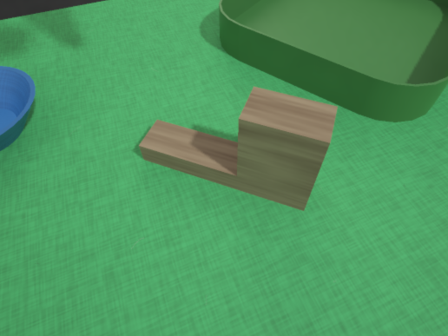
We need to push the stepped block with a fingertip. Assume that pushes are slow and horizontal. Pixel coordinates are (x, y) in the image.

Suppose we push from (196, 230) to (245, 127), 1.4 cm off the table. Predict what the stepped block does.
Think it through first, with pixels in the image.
In the image, it goes mostly up.
The center of mass is at (254, 153). Projected to the push's height, it's at (253, 165).
The push's line passes left of the center of mass.
Pushing up, left of the center of mass, turns it clockwise.
Answer: It slides, and turns clockwise by about 50° (seen from above).
